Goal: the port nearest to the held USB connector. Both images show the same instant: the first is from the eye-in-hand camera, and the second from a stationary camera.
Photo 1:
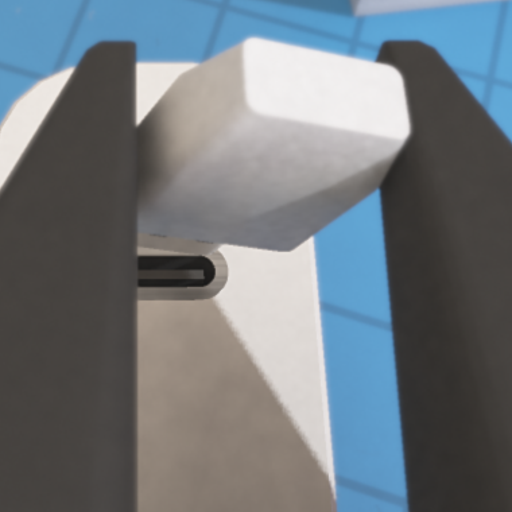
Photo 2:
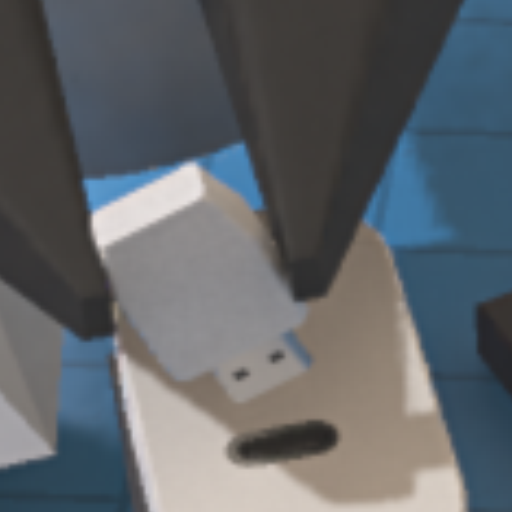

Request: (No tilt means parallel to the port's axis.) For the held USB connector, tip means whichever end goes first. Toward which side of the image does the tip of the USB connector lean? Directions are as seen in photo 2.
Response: Right
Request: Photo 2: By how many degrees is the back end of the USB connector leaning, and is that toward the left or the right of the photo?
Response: 21°, toward the left.
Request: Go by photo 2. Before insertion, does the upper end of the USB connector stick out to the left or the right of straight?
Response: left
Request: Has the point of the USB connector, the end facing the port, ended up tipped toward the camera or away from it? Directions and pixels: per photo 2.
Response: Away from it
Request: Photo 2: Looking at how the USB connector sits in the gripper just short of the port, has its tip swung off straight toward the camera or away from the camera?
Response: Its tip has swung 3° away from the camera.
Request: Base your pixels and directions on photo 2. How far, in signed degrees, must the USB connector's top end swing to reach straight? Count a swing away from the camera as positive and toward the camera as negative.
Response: +3°
